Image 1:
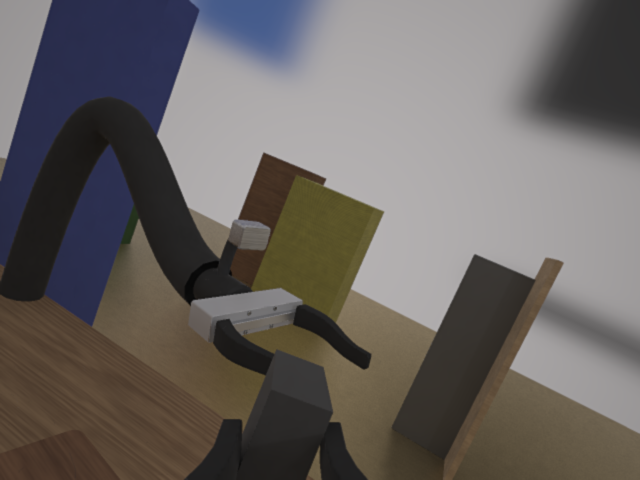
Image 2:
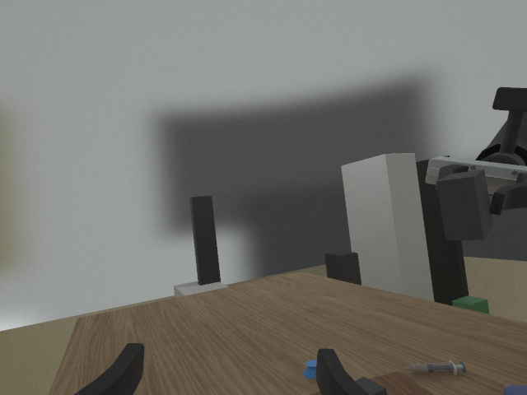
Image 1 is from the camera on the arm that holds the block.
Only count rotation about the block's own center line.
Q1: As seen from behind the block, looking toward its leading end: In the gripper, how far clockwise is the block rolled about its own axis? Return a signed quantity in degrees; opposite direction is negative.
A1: 19
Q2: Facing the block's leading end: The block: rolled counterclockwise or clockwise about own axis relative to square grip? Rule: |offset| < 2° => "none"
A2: Counterclockwise
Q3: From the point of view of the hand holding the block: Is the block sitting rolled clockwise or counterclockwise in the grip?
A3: Clockwise
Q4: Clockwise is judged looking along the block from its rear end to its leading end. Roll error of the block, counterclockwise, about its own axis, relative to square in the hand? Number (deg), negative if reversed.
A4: -19
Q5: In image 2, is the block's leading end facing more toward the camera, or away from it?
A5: Toward
